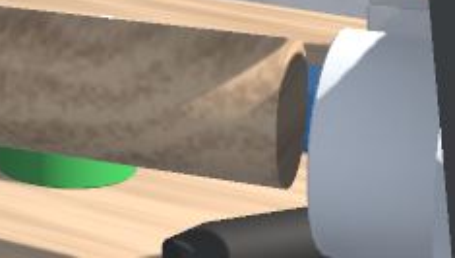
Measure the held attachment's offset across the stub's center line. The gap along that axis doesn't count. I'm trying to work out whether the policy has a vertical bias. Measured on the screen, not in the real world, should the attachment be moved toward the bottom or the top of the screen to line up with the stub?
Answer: Top
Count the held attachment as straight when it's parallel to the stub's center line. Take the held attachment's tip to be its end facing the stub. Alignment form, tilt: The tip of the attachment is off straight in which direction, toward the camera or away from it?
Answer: The tip is off straight by 2.9° away from the camera.
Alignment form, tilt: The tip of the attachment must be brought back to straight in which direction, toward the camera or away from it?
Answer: The tip must be brought back 2.9° toward the camera.
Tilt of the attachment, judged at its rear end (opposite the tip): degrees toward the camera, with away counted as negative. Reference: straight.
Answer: 2.9°
